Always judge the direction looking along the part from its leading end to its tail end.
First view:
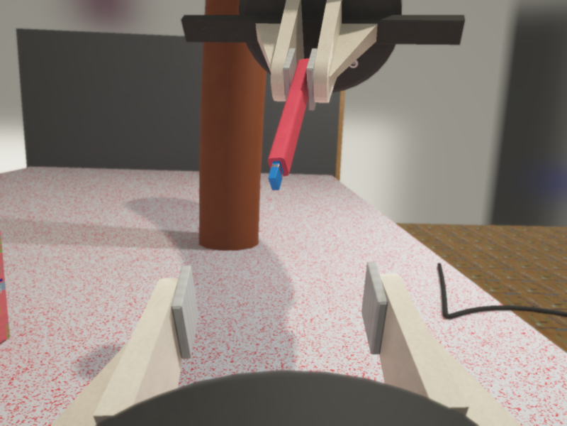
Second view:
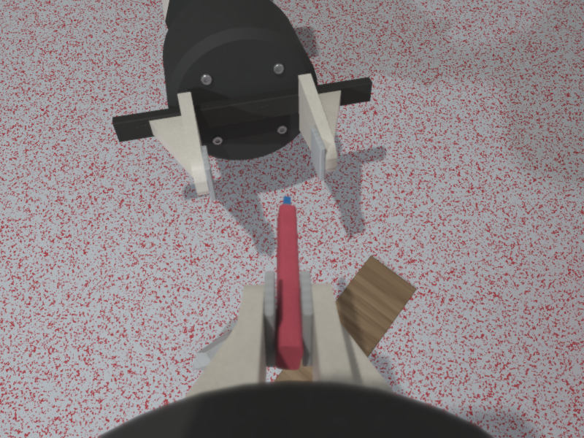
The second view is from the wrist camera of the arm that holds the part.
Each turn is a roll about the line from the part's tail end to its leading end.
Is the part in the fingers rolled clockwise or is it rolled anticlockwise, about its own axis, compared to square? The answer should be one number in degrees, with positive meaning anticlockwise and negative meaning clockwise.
9.1

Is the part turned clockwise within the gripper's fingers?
No

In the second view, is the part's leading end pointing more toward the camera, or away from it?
Away
